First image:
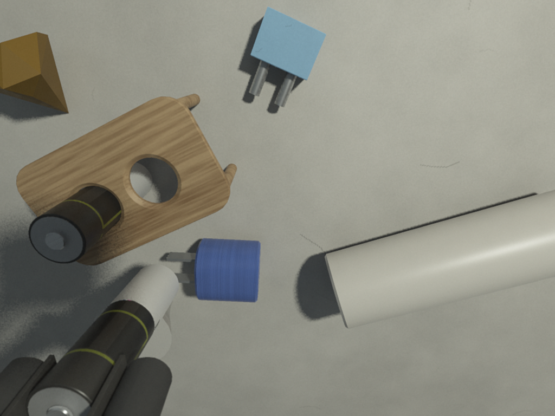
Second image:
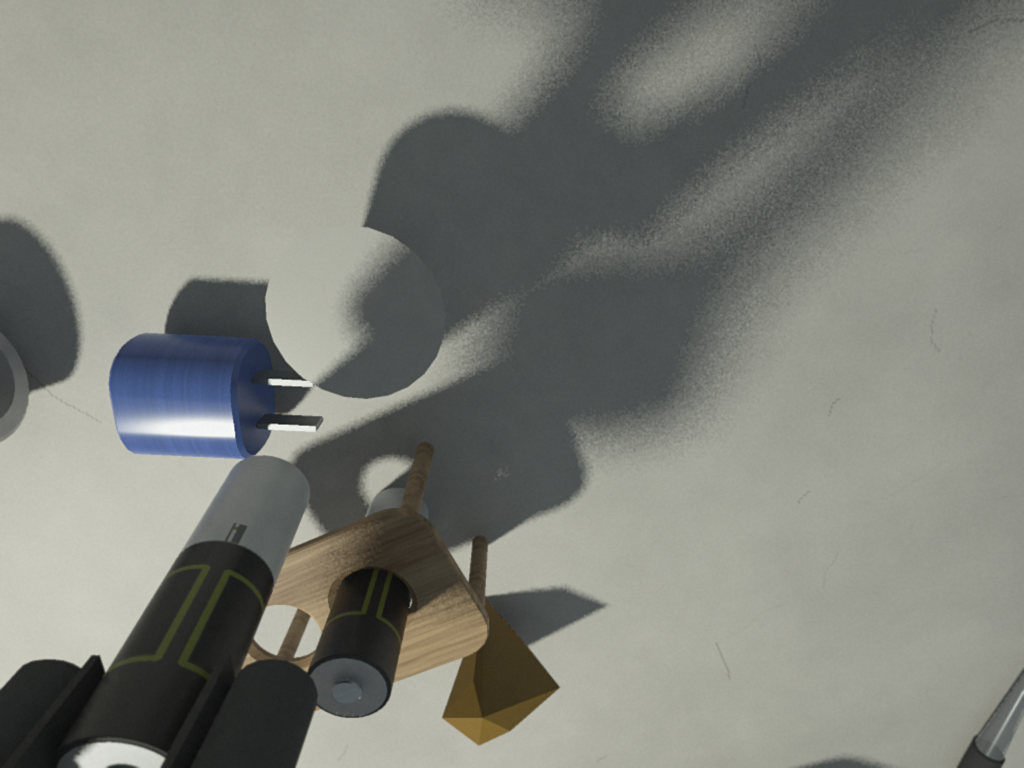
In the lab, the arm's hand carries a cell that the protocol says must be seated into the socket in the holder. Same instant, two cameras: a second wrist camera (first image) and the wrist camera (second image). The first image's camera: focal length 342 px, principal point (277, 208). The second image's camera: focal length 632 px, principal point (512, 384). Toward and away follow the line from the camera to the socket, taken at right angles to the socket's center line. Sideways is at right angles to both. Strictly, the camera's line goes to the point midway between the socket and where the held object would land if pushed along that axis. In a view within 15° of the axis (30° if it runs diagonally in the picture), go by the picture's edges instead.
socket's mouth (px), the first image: (152, 182)
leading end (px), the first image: (157, 283)
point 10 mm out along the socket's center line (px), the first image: (142, 191)
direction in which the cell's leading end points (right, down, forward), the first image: [0.03, -0.29, 0.96]
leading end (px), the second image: (269, 487)
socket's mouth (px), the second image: (283, 637)
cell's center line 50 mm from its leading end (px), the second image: (171, 682)
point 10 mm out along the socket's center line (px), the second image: (269, 669)
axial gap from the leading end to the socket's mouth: 1.0 mm
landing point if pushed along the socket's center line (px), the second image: (271, 485)
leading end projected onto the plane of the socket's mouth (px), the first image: (158, 281)
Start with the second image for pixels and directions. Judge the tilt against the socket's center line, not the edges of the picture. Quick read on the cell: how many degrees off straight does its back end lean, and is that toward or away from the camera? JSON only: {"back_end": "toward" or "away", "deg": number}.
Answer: {"back_end": "away", "deg": 4}
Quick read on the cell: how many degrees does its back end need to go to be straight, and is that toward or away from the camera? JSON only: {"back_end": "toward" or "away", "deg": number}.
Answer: {"back_end": "toward", "deg": 4}
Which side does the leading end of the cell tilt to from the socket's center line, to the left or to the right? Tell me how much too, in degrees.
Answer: left, 4 degrees
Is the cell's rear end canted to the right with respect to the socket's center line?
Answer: yes
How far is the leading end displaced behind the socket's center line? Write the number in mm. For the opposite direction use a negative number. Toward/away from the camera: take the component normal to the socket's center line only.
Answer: -40.6
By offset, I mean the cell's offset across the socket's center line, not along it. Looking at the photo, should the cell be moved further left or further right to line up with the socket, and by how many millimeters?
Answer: Further right, 19.4 mm
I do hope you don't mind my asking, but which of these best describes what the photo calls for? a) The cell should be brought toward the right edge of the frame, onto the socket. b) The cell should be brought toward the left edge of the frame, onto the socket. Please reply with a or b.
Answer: a
